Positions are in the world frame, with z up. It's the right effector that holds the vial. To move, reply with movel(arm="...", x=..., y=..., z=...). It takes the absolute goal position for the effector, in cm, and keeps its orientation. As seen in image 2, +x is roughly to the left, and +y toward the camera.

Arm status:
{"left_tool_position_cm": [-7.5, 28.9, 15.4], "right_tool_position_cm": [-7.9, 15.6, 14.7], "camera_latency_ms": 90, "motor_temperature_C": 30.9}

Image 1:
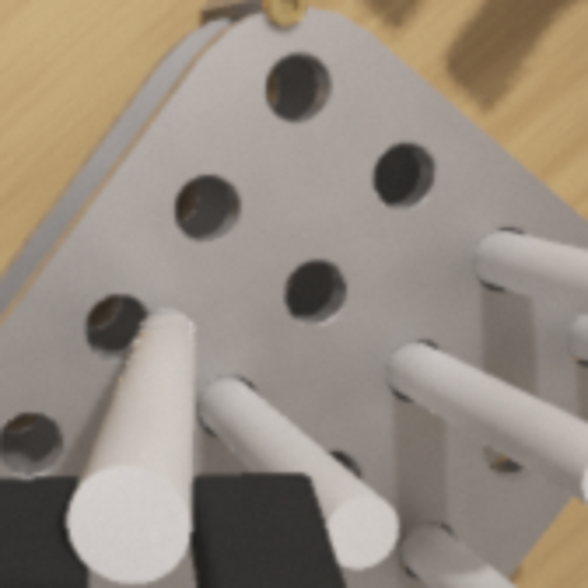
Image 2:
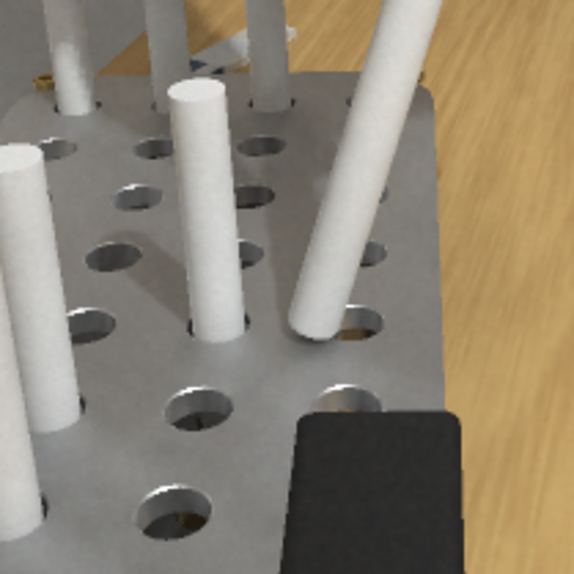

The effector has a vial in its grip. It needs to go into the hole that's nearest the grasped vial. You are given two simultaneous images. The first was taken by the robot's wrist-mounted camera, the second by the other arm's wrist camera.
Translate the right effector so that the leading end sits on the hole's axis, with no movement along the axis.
movel(arm="right", x=-8.6, y=15.3, z=14.7)
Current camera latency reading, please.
90 ms
